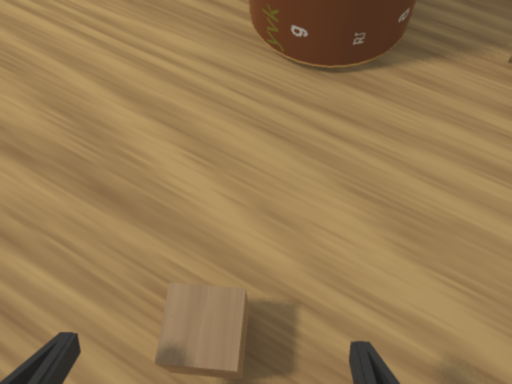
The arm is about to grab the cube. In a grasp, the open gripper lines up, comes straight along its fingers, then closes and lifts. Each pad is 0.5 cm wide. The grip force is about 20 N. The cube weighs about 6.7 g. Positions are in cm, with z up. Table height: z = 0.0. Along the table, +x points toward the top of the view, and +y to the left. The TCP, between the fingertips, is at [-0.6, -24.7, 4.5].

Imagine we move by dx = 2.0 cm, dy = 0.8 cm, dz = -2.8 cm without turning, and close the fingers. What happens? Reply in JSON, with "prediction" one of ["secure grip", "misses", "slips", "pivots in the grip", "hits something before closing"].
{"prediction": "secure grip"}

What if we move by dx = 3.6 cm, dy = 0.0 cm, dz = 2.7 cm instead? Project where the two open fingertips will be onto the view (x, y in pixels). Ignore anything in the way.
[63, 139] and [352, 143]

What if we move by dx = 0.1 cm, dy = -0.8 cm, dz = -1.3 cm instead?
[132, 346] and [374, 354]

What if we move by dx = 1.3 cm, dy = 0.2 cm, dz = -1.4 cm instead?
[102, 302] and [328, 308]

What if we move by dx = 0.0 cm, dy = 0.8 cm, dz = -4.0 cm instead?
[102, 365] and [300, 371]

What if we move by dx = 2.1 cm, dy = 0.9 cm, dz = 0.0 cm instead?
[58, 253] and [301, 258]
